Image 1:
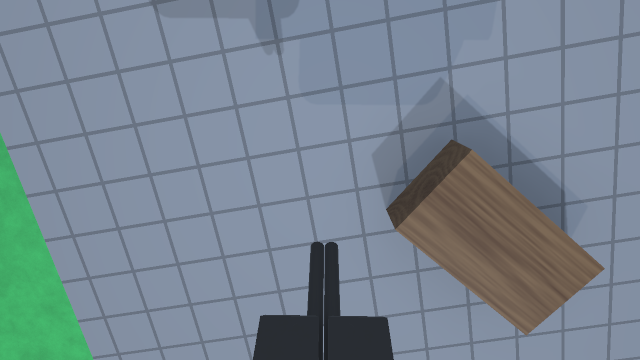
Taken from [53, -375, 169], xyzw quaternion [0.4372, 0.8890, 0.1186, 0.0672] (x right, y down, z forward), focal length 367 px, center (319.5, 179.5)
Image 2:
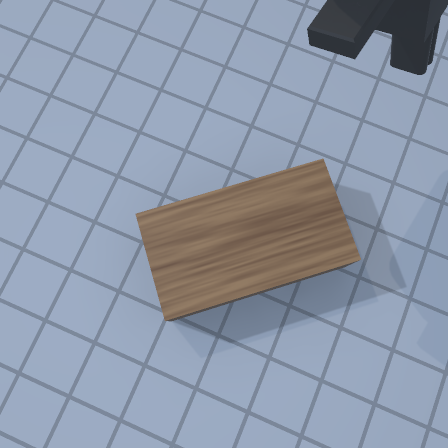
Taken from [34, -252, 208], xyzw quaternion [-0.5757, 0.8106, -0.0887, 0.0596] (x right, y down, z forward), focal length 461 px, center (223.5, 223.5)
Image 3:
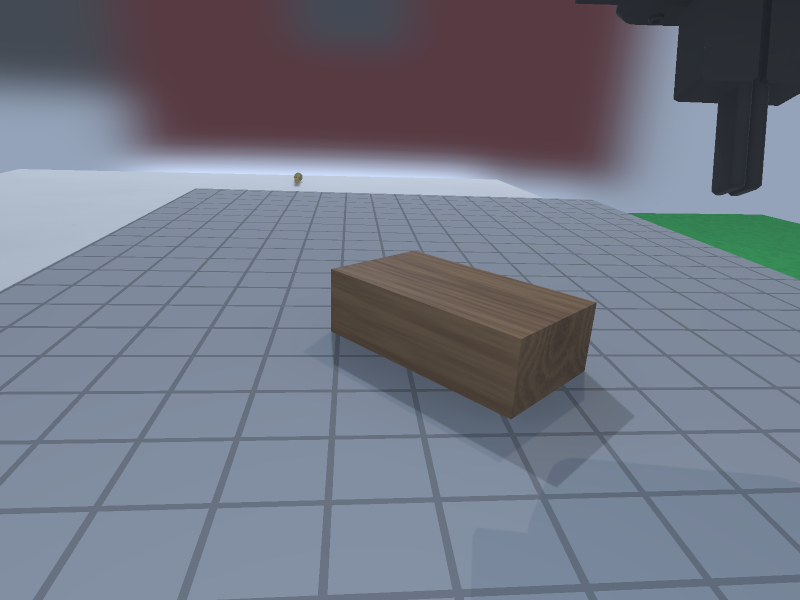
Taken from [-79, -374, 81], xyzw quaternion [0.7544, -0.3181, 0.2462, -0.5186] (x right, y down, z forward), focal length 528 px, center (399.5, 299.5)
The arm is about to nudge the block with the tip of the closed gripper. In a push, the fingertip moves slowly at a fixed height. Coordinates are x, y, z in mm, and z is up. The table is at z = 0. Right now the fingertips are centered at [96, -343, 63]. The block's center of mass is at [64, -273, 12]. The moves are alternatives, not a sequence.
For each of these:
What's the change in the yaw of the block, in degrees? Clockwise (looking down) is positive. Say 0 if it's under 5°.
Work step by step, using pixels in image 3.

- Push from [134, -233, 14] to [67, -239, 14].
Center of mass: [452, 318]
Path: [476, 256] to [391, 287]
Looking along the push, its line passes 33 mm right of the center of mass.
Pushing on the right turns it counterclockwise.
Answer: -24

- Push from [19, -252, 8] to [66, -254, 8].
Center of mass: [452, 318]
Path: [316, 348] to [415, 314]
Looking along the push, its line passes 19 mm left of the center of mass.
Pushing on the left turns it clockwise.
Answer: 35

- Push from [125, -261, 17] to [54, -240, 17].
Center of mass: [452, 318]
Path: [516, 266] to [369, 288]
Looking along the push, its line passes 28 mm right of the center of mass.
Pushing on the right turns it counterclockwise.
Answer: -40

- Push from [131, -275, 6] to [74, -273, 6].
Center of mass: [452, 318]
Path: [547, 296] to [469, 328]
The line of the push goes through the center of mass.
That leaves almost no lever to turn it.
Answer: 0

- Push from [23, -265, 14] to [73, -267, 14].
Center of mass: [452, 318]
Path: [352, 338] to [455, 303]
Looking along the push, its line passes 7 mm left of the center of mass.
Pushing on the left turns it clockwise.
Answer: 39
